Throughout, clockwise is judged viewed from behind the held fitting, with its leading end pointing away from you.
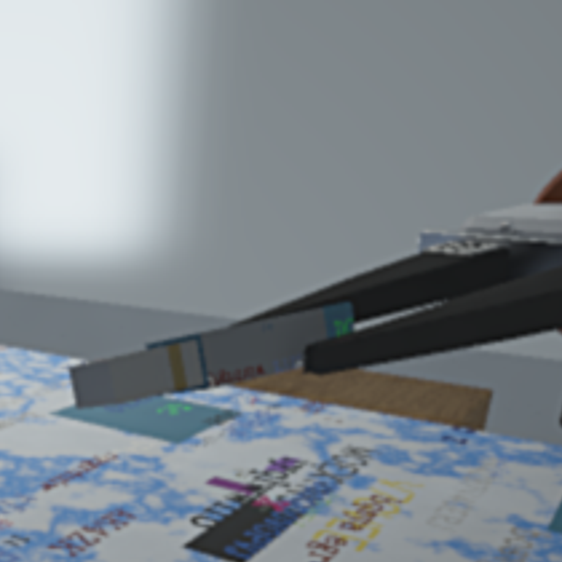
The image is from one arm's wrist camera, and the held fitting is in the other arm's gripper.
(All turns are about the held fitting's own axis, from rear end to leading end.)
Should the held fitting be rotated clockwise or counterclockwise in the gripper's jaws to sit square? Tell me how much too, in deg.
18 degrees counterclockwise
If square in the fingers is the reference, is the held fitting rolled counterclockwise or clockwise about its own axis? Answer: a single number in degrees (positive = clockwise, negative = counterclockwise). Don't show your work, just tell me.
18
